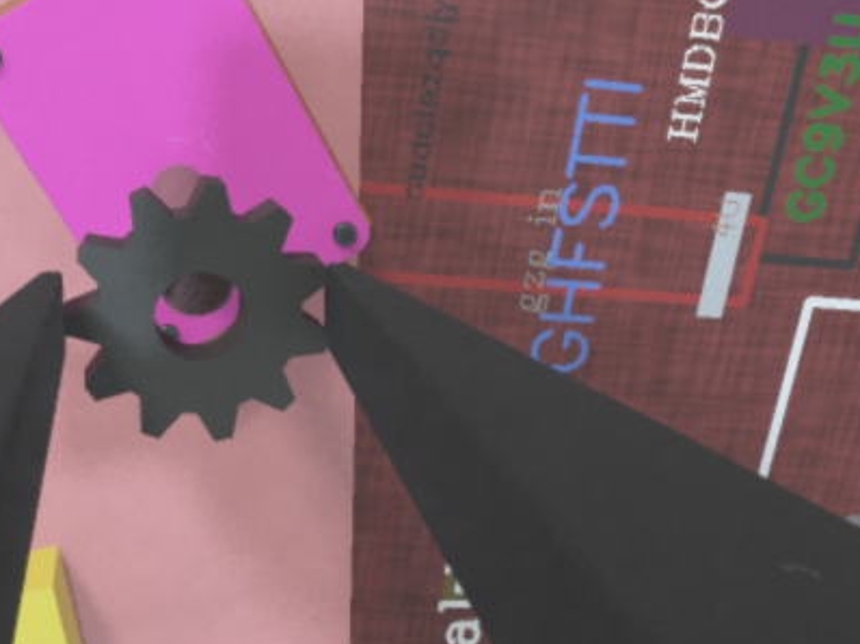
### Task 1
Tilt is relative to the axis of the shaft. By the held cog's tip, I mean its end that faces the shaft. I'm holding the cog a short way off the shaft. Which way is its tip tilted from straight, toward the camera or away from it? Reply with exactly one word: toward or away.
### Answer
away
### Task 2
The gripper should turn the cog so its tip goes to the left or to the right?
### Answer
So the tip goes to the right.
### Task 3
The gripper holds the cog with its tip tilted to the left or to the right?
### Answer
The tip is tilted to the left.
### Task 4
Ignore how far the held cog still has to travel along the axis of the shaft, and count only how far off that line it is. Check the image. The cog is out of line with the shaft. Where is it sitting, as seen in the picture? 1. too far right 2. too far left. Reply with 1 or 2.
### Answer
2
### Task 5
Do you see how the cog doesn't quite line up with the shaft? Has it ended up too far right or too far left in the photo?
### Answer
It's ended up too far left.
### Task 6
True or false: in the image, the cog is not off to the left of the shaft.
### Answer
False
